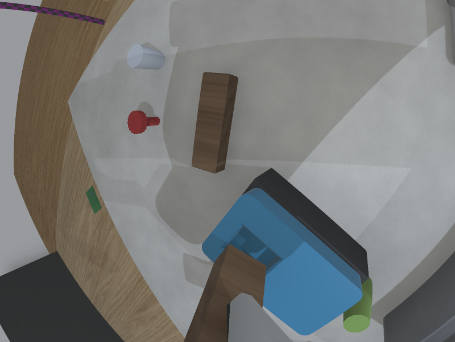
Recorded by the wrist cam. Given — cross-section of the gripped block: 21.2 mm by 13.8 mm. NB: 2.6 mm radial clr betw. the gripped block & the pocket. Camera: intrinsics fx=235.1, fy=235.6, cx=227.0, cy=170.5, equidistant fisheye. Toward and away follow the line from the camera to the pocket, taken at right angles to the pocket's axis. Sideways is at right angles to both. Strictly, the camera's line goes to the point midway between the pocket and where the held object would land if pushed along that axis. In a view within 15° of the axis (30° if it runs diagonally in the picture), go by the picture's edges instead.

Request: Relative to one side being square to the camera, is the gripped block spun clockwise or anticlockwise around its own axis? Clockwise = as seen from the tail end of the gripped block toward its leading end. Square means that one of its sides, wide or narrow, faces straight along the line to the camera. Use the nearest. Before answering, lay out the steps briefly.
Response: Across its leading end, its midline runs from [223, 252] to [256, 271]
Square to the camera, that would run from [220, 258] to [260, 266]
So it's rolled about 24° clockwise
So: clockwise
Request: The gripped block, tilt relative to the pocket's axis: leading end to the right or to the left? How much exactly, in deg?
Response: left, 16 degrees
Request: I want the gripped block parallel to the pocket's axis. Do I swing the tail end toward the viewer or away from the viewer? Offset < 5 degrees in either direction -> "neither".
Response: neither
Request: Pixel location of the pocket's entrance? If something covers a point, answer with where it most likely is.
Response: [250, 254]
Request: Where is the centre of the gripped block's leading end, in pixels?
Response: [240, 262]
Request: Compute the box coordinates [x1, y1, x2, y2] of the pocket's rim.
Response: [222, 226, 279, 279]
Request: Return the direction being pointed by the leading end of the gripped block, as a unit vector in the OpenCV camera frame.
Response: [0.19, -0.30, 0.93]
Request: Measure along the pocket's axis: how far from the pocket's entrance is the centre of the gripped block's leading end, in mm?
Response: 13.1 mm
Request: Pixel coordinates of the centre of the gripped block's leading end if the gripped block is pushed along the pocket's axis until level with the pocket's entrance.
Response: [249, 251]
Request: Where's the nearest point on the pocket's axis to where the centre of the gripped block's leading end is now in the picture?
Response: [241, 265]
